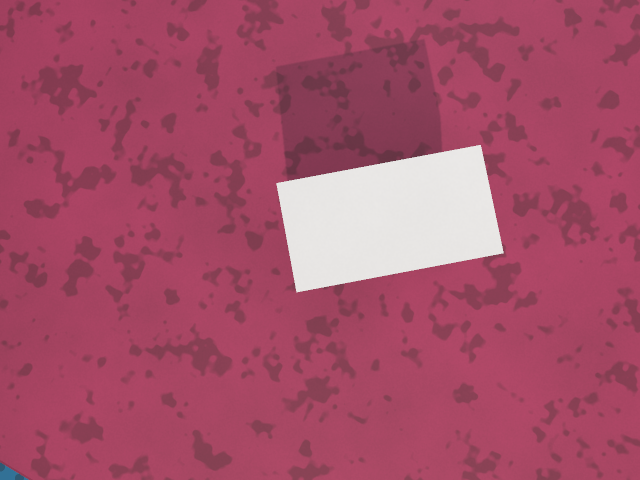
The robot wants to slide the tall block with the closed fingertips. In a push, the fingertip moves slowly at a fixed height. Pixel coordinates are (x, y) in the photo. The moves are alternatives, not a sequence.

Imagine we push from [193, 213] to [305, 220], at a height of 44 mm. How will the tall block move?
It slides along with almost no turn.

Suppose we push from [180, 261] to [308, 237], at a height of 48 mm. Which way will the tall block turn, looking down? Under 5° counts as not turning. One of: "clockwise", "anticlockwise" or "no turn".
no turn
